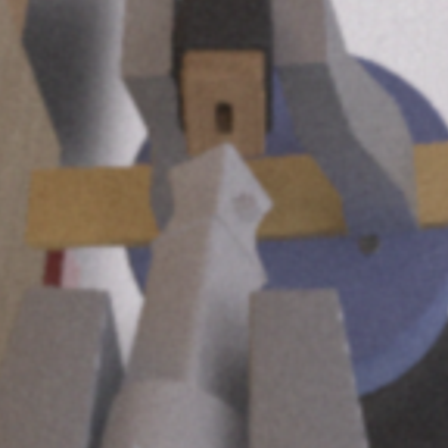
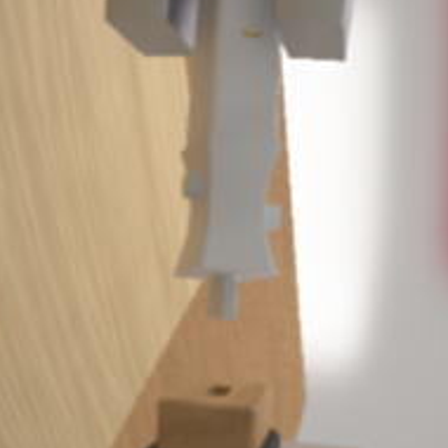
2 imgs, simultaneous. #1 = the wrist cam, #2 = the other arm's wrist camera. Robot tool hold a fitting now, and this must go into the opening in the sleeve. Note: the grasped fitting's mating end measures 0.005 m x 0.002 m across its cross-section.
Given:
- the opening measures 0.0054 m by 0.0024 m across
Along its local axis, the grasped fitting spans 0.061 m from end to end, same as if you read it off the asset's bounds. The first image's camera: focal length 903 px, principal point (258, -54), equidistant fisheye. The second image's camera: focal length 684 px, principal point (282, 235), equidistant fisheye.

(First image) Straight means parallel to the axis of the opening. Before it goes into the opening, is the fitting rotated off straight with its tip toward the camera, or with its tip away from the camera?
It's rotated with its tip away from the camera.
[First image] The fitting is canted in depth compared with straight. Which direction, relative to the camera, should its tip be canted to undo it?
Toward the camera
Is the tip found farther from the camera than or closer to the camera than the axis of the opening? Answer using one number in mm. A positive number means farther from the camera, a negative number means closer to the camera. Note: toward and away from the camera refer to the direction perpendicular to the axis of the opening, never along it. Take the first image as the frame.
1.4
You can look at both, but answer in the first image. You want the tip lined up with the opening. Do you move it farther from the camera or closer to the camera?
closer
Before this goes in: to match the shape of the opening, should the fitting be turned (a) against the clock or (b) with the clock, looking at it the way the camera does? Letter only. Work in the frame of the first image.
b
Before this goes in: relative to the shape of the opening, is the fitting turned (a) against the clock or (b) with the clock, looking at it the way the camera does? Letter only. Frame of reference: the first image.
a
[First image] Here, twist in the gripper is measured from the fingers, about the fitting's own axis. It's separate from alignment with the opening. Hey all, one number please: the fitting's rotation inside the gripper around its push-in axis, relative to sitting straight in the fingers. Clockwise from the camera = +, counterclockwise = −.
-30°
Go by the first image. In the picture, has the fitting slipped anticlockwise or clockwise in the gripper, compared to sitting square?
anticlockwise
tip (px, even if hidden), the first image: (223, 168)
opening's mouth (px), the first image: (223, 118)
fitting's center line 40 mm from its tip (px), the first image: (186, 407)
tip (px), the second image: (221, 319)
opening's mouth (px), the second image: (218, 390)
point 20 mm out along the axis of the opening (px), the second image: (230, 210)
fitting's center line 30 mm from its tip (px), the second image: (234, 61)
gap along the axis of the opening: 8.2 mm
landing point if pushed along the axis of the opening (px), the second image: (216, 393)
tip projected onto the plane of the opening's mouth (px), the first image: (224, 127)
